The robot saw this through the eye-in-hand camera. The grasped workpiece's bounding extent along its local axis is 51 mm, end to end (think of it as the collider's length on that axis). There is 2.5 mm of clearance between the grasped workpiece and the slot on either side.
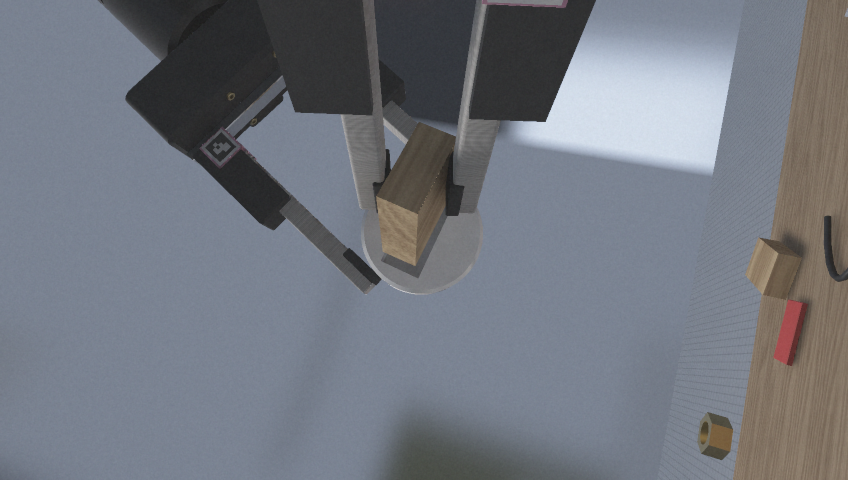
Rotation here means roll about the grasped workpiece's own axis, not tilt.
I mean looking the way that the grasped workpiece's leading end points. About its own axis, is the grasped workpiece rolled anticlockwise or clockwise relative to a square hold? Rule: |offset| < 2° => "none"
clockwise
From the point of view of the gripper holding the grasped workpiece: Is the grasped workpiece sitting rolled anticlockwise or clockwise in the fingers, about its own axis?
clockwise
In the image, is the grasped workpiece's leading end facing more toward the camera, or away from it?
away
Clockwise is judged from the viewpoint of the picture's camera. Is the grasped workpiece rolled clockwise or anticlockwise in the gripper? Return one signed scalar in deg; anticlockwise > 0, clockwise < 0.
-23
